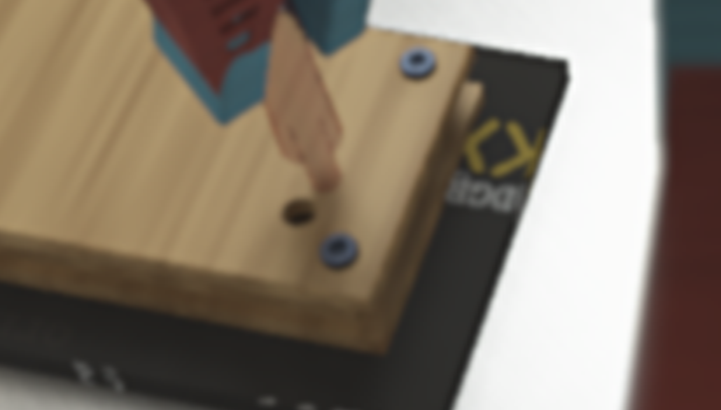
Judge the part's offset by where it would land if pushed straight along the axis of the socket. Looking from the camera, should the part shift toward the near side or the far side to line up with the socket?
Near side
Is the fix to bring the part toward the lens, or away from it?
Toward the lens, 3.2 mm.
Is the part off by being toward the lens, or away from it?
Away from the lens, 3.2 mm.
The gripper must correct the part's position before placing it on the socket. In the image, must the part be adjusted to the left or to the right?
To the left
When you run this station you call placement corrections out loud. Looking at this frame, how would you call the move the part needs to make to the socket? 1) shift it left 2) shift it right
1
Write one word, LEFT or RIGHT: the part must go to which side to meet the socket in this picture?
LEFT
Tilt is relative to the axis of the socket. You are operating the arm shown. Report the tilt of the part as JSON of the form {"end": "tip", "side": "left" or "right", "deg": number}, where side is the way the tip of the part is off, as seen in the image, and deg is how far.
{"end": "tip", "side": "right", "deg": 2}
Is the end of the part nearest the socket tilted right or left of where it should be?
right
